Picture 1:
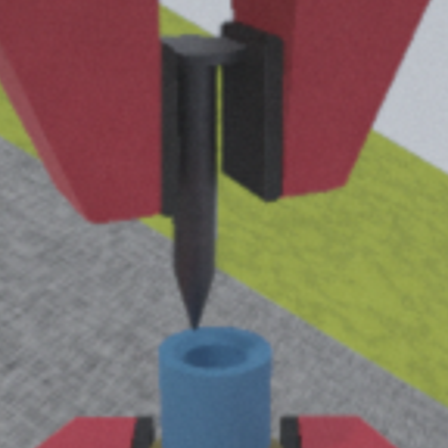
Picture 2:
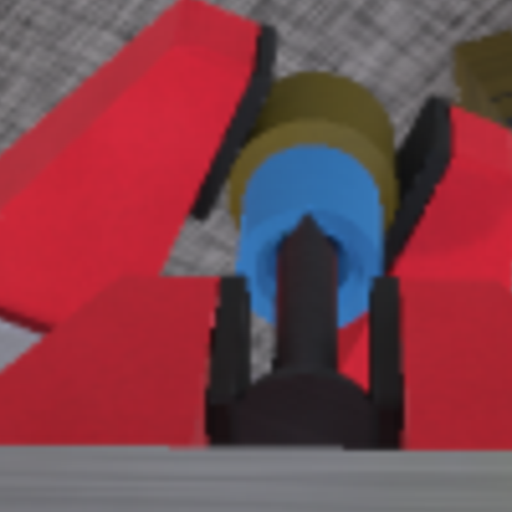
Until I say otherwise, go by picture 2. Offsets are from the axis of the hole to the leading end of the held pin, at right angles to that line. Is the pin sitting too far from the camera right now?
No
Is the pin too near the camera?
Yes
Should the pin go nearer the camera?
No
